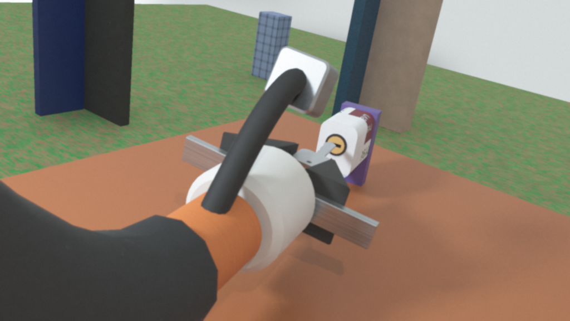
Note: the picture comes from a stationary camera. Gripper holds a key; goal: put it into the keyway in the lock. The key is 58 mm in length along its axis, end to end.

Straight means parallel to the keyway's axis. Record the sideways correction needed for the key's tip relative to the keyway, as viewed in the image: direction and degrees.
Right, 2°
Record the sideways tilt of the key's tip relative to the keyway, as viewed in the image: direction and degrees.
Left, 2°
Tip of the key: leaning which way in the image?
Left
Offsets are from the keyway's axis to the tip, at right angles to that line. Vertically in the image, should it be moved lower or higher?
Lower
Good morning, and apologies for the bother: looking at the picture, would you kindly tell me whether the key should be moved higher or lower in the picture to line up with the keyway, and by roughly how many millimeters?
Lower, by 5.1 mm
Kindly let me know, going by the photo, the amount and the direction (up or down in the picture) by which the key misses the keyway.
Up, 5.1 mm
